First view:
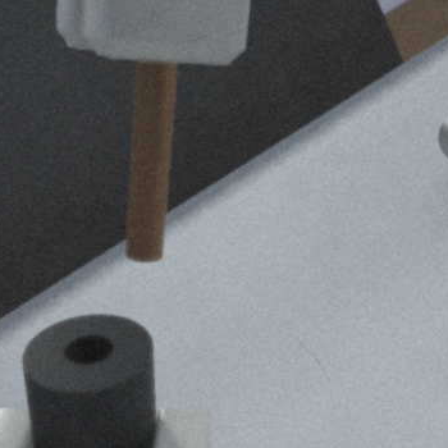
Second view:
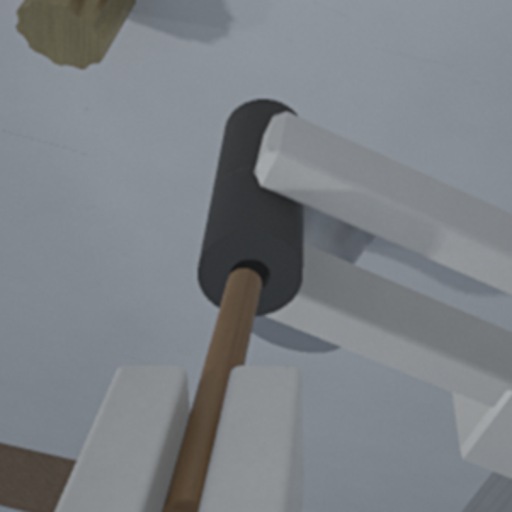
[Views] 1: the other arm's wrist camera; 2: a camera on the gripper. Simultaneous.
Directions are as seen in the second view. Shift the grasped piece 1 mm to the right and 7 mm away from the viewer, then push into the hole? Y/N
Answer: No. Swing the grasped piece's rear end 4° to the right and 7° away from the viewer, pivoting on its tip. Then make that move, and slide it straight in.
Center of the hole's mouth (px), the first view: (88, 349)
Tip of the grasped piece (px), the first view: (144, 255)
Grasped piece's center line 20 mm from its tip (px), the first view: (156, 75)
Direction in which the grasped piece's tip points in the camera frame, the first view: [-0.09, 0.97, 0.25]
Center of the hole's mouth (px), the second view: (250, 275)
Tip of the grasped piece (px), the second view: (244, 283)
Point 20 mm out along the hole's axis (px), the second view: (239, 385)
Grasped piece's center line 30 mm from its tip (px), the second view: (199, 466)
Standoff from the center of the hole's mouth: 10 mm
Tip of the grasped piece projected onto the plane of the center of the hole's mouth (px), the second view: (250, 233)
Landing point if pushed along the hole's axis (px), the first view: (147, 334)

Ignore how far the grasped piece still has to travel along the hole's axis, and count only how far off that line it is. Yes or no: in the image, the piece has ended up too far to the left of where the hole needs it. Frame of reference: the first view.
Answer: No

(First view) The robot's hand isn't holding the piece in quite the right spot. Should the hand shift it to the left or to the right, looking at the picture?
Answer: It should shift it to the left.
